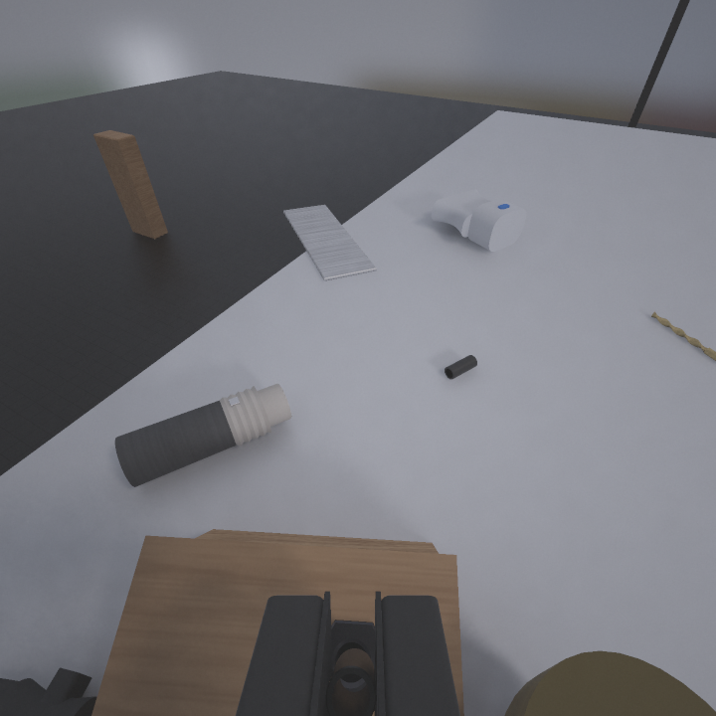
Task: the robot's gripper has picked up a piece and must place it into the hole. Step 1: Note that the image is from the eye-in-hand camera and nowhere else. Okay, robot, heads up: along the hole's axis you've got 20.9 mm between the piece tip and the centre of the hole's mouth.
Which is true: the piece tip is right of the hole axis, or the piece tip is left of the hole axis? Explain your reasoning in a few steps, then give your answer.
Leading end at (354, 672), hole at (351, 662)
Gap along the axis ≈ 20.9 mm
Pushed straight in, it lands at (357, 653)
Its miss has a component of 5.8 px right
Scale that way ≈ 4.75 px/mm
Offset = 5.8 / 4.75 = 1.2 mm
Answer: Right

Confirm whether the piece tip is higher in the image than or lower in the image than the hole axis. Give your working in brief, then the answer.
Leading end at (354, 672), hole at (351, 662)
Gap along the axis ≈ 20.9 mm
Pushed straight in, it lands at (357, 653)
Its miss has a component of 9.5 px up in the image
Scale that way ≈ 5.86 px/mm
Offset = 9.5 / 5.86 = 1.6 mm
Answer: Higher
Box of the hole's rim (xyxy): [334, 642, 367, 683]
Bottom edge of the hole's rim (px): (350, 683)
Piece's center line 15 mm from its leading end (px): (351, 695)
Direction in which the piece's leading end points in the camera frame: [0.00, 0.48, 0.88]
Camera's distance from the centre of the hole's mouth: 10.5 cm
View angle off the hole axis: 8 degrees
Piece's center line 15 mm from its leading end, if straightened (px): (351, 695)
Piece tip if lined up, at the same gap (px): (346, 685)
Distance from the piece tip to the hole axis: 2.0 mm
